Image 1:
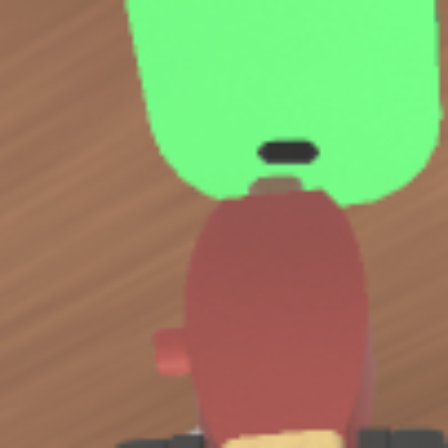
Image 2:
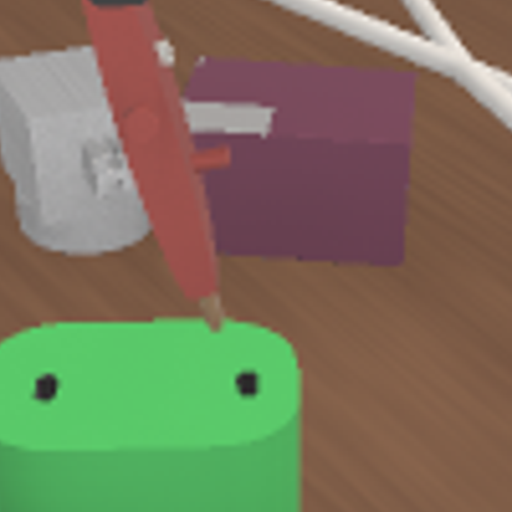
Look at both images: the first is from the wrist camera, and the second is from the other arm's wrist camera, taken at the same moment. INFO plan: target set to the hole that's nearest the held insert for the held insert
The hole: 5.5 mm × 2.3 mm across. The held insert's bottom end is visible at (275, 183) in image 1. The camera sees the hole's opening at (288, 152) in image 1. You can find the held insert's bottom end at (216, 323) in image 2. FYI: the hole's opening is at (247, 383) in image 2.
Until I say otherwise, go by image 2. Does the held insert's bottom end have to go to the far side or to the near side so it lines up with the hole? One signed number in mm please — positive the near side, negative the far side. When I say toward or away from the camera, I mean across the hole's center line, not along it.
-0.3
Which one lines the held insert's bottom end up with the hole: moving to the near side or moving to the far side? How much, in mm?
0.3 mm to the far side
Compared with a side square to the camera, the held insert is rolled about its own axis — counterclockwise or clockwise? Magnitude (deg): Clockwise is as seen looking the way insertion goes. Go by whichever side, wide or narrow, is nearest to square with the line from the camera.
Can't tell exactly from this view: probably between 47° clockwise and 5° counterclockwise. I'd look again from closer, or from another side.
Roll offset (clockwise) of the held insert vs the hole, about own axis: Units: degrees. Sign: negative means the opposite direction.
-1
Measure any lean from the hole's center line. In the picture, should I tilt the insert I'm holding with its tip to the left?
Yes
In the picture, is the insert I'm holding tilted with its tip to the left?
No
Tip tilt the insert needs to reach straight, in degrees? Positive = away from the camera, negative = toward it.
+5°
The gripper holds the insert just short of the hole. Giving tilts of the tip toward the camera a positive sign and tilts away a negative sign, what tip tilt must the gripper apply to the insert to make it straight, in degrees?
-5°
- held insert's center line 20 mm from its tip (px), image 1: (278, 280)
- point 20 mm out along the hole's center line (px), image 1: (279, 284)
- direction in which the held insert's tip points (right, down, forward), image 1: [-0.12, -0.57, 0.81]
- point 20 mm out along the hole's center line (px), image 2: (244, 254)
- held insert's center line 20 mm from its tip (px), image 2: (171, 181)
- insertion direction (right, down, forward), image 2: [-0.05, 0.75, 0.66]
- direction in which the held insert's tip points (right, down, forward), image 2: [0.19, 0.77, 0.60]
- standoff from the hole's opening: 10.0 mm
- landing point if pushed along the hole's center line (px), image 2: (218, 386)
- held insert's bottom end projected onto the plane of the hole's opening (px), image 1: (280, 120)
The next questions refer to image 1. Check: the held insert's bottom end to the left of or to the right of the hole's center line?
left
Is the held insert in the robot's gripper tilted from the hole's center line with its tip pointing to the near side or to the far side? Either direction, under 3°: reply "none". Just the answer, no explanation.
far side
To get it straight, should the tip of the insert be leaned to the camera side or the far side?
Lean it 14° to the camera side.
